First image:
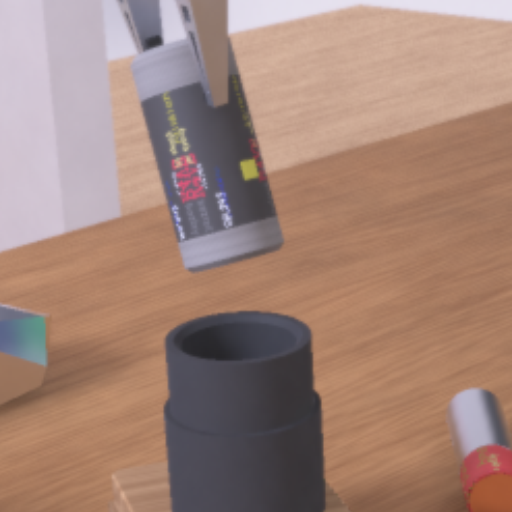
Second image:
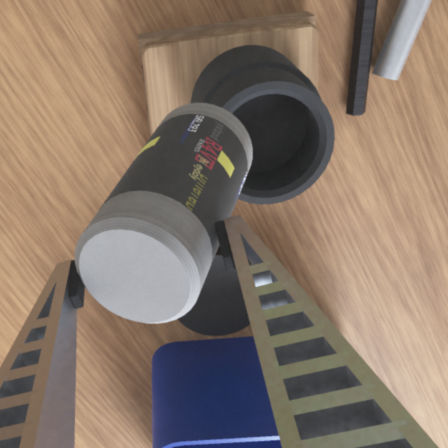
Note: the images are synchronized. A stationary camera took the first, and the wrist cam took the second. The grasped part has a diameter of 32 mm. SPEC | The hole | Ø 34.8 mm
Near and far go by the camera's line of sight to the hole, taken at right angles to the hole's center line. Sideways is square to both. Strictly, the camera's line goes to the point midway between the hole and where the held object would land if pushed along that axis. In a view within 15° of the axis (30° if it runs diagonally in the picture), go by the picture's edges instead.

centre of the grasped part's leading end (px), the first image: (236, 261)
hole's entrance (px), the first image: (237, 336)
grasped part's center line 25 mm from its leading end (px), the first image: (215, 183)
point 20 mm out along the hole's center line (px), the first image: (233, 273)
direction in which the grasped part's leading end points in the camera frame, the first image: [0.26, 0.96, 0.03]
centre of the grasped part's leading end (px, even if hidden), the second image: (204, 147)
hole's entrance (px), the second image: (269, 146)
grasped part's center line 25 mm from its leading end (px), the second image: (183, 186)
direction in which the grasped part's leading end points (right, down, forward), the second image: [0.33, -0.60, 0.73]
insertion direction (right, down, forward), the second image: [0.03, -0.50, 0.87]
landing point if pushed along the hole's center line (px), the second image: (200, 133)
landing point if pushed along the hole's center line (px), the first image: (239, 308)
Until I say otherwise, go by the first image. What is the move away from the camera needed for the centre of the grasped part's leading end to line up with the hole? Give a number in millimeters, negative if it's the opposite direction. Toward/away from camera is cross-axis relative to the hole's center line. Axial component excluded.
-24.6
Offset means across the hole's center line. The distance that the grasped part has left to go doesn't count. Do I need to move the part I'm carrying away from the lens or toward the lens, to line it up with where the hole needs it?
I need to move it toward the lens.
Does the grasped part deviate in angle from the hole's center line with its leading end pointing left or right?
right
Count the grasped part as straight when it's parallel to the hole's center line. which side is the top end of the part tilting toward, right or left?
left
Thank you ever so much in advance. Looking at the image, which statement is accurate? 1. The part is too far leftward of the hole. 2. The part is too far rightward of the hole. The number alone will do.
2
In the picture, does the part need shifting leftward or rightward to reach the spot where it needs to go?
It needs shifting leftward.
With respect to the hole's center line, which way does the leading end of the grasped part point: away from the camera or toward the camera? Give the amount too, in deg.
toward, 17 degrees
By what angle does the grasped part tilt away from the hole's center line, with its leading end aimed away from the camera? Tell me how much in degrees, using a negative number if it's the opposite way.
-17
